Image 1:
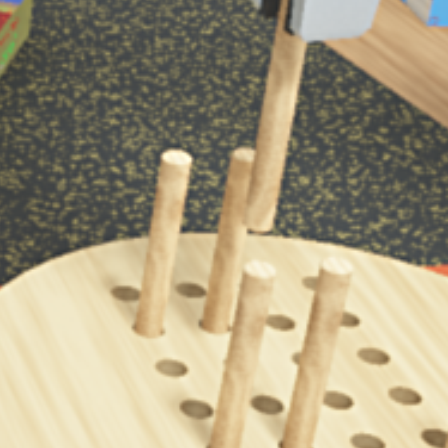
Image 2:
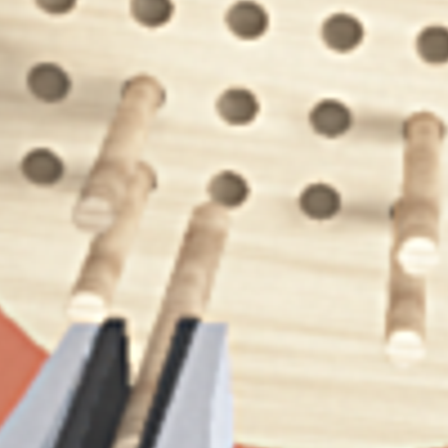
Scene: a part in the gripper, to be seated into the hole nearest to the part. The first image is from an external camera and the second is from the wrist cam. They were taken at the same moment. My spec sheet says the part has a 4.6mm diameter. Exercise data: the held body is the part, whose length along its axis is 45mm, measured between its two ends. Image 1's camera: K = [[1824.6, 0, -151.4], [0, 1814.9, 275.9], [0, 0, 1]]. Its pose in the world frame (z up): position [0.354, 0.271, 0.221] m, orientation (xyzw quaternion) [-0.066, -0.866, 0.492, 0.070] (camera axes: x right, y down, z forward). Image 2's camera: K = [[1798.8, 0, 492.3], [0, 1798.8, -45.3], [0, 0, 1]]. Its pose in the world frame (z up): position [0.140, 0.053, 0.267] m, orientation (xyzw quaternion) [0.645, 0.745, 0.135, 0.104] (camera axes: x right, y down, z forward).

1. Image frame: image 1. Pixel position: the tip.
x=256, y=226
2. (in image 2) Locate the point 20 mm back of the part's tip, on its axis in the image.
x=182, y=312
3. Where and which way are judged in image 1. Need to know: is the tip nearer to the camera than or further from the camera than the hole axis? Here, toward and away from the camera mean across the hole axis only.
Nearer
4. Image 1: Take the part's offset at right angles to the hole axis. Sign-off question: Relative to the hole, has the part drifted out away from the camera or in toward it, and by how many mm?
In toward the camera, 1 mm
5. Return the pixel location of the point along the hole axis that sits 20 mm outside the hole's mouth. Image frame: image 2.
x=217, y=178
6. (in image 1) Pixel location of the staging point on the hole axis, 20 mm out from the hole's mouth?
x=260, y=258
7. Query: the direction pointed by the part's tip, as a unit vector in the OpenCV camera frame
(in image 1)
[-0.05, 0.87, 0.49]
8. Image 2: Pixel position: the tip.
x=211, y=219
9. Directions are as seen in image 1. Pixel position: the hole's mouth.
x=240, y=364
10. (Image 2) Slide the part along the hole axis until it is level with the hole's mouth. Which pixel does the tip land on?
x=238, y=120
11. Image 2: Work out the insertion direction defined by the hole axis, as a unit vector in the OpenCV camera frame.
[-0.02, -0.33, 0.94]
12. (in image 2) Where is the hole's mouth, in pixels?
x=237, y=106
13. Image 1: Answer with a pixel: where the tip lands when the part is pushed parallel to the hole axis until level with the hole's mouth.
x=229, y=365
